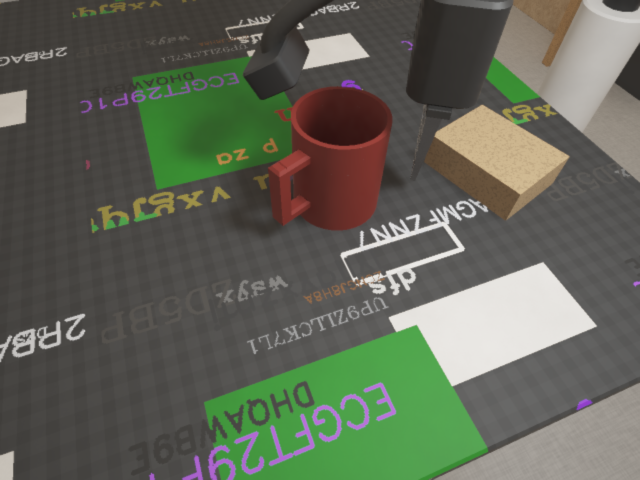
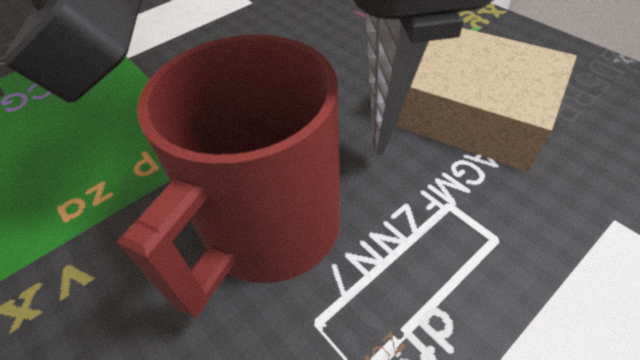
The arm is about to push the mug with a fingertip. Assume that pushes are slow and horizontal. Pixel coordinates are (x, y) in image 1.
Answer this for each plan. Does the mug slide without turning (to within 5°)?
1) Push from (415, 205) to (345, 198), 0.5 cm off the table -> Yes.
